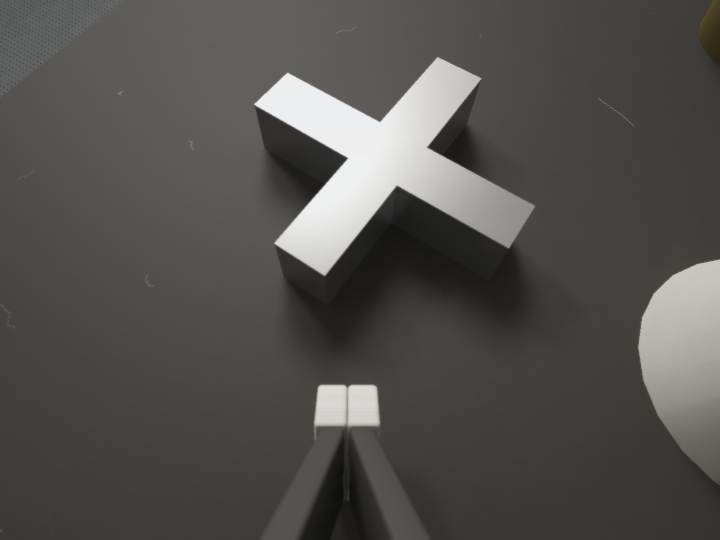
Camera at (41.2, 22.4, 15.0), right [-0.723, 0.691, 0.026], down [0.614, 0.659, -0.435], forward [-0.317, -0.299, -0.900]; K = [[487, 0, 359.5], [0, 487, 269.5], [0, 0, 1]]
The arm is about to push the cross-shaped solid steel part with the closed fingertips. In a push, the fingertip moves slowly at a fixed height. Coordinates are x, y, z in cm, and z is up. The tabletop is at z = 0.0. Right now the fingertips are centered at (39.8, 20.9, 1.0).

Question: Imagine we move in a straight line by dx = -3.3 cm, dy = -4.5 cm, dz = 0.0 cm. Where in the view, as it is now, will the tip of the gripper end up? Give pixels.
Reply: (327, 248)

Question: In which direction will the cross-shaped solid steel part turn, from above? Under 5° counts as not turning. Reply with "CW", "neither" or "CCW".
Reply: CW

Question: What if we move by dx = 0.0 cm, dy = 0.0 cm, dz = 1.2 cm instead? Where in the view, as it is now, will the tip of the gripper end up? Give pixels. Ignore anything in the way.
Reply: (347, 415)
